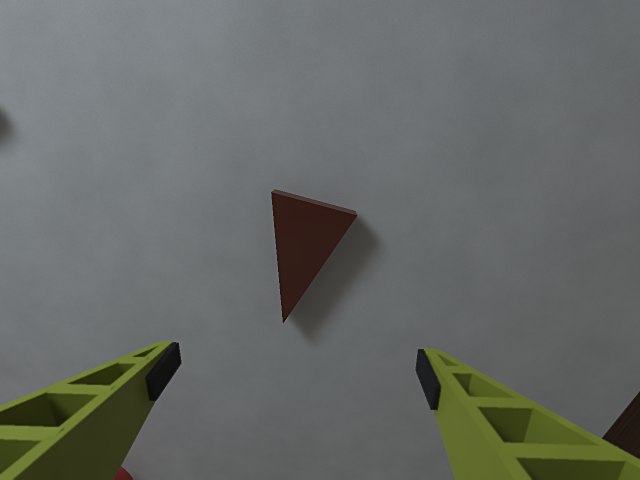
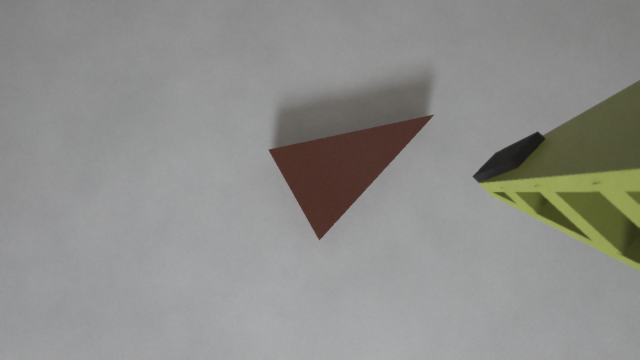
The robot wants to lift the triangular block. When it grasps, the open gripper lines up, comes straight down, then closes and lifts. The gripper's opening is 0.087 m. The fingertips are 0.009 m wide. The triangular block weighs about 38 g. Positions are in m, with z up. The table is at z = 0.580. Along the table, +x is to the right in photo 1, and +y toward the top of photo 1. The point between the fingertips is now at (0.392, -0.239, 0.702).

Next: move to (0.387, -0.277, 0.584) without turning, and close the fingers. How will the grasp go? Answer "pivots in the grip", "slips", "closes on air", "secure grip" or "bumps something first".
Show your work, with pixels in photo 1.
Open fingertips: (250, 296) and (363, 298)
Their height above the table: 0.004 m
Way in: clear.
The fingers overlap it by 0.011 m from their tips.
Width at the pads: 0.013 m
Once gripped, the pads press on it about 15° from head-on.
Weight: about 38 g
Center of mass: (303, 244), 0.046 m horizontally from the middle of where it's gripped
The pads can hold that.
Answer: secure grip

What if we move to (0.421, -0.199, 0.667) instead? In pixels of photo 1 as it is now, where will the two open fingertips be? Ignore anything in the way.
(269, 225) and (469, 229)

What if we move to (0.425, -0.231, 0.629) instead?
(291, 262) and (440, 265)

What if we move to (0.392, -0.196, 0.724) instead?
(120, 268) and (455, 275)
